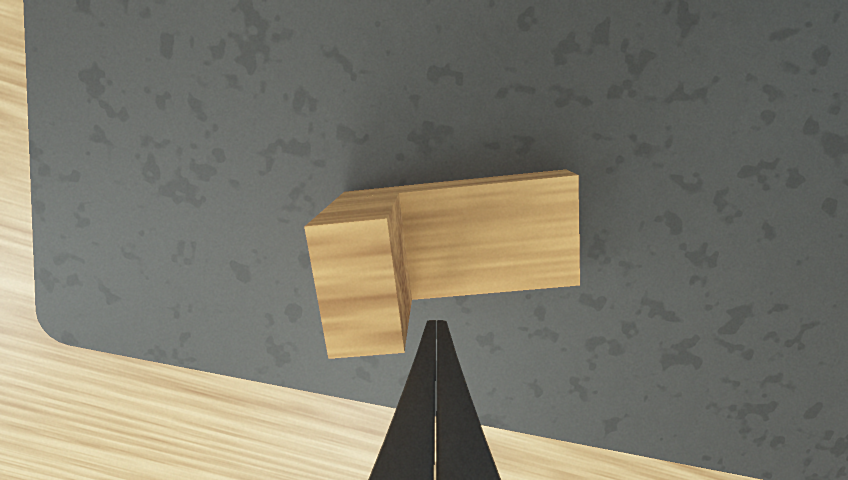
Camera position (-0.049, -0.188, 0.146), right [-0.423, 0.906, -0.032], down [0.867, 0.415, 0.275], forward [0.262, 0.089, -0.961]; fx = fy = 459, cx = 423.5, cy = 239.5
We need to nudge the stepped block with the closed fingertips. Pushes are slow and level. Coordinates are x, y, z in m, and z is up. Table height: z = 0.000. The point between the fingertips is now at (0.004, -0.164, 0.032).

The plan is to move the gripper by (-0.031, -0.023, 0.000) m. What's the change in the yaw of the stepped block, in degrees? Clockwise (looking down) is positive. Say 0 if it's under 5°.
0
